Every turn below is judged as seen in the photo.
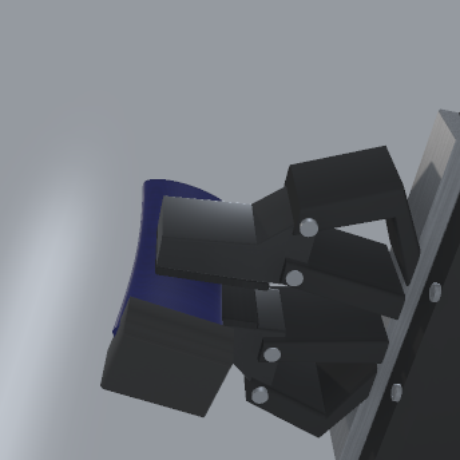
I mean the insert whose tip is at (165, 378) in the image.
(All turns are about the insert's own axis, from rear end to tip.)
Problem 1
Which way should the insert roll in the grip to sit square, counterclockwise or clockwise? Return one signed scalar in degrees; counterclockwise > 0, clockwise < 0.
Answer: 10

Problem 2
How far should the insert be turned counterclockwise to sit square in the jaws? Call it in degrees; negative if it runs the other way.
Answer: 10
